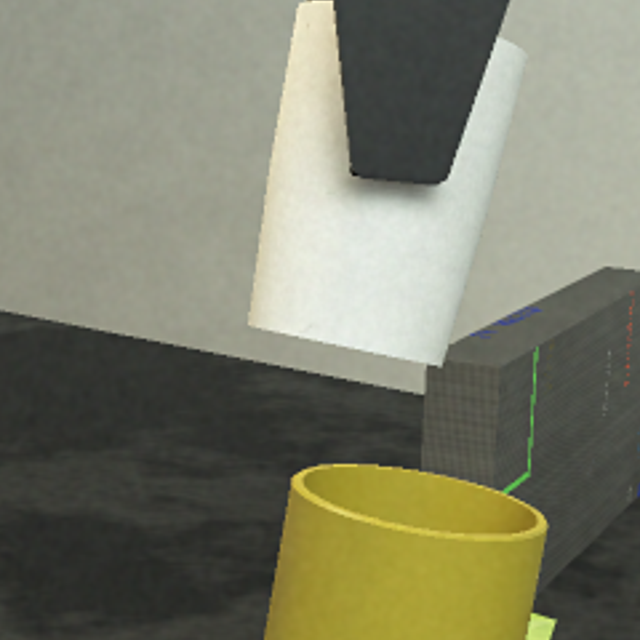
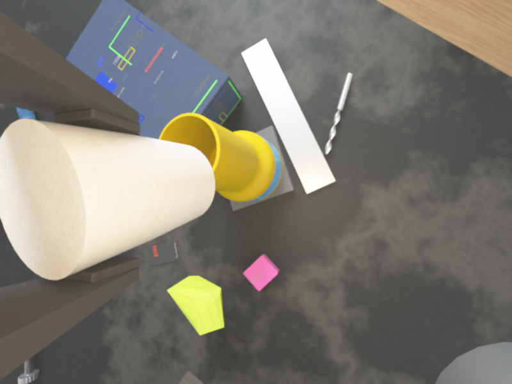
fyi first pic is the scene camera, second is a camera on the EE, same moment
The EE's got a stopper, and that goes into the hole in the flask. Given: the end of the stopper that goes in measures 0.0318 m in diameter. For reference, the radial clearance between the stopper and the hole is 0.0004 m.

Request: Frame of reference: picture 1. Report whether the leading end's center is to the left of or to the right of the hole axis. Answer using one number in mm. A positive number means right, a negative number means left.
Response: -14

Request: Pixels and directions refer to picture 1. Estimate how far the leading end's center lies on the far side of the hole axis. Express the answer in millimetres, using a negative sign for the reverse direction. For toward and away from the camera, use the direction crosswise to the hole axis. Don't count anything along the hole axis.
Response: +14

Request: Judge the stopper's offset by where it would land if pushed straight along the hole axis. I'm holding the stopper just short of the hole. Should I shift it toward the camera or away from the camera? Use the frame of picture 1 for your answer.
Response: I should shift it toward the camera.

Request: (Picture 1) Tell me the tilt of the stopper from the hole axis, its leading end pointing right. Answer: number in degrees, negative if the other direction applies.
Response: -2

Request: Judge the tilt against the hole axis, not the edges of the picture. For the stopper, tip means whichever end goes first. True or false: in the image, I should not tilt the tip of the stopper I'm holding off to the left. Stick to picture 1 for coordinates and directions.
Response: True

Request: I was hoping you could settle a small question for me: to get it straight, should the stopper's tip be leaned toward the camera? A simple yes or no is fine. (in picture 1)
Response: No
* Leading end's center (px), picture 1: (345, 346)
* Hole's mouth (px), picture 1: (420, 498)
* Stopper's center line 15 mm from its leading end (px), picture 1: (367, 243)
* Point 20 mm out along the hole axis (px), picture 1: (446, 355)
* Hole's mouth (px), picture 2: (185, 151)
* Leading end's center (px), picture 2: (183, 182)
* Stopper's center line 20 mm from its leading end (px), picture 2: (139, 188)
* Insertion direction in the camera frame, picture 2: [0.36, 0.00, 0.93]
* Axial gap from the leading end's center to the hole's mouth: 17 mm
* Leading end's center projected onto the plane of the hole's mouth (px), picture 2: (207, 184)
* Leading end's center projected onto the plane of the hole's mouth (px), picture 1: (325, 460)

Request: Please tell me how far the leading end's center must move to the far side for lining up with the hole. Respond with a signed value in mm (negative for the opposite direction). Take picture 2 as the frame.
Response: +15

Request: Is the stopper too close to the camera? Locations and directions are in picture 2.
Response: Yes.

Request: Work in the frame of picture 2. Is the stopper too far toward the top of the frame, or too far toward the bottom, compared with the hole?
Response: Too far toward the bottom

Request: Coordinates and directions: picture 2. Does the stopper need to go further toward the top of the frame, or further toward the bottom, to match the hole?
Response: Further toward the top

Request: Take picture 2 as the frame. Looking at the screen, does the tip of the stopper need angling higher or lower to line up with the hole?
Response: Lower

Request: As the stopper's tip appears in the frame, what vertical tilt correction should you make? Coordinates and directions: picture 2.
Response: Tip tilted down
